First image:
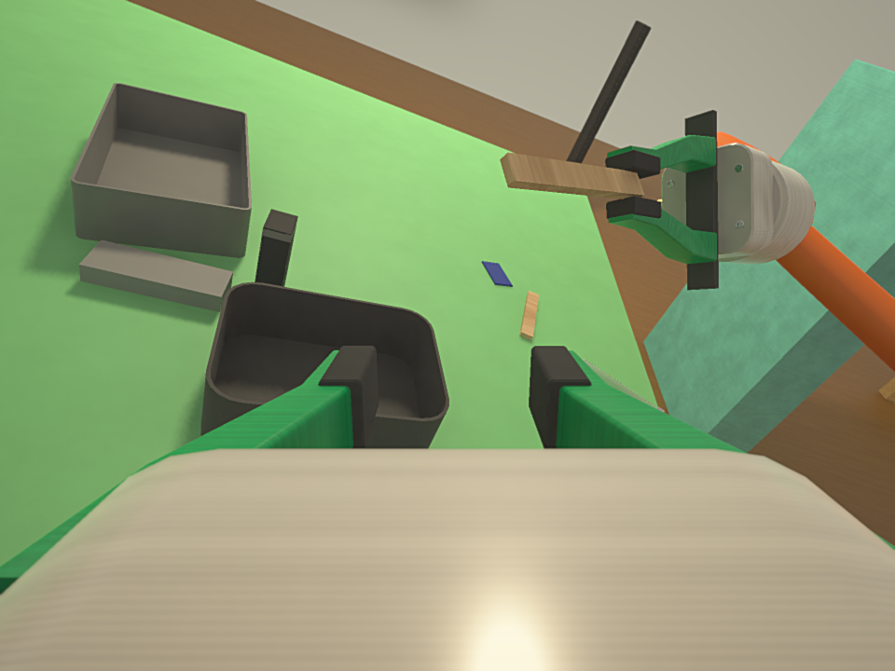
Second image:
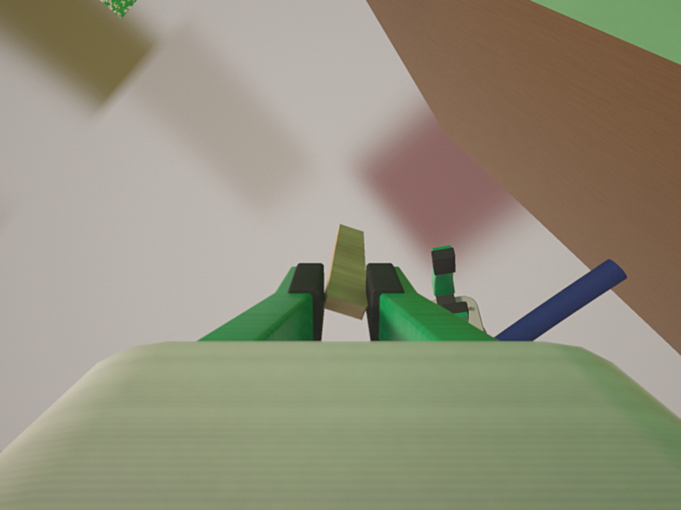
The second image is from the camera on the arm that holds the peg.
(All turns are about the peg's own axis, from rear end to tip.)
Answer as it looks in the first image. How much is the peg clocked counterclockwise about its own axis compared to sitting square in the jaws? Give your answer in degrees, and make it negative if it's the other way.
18
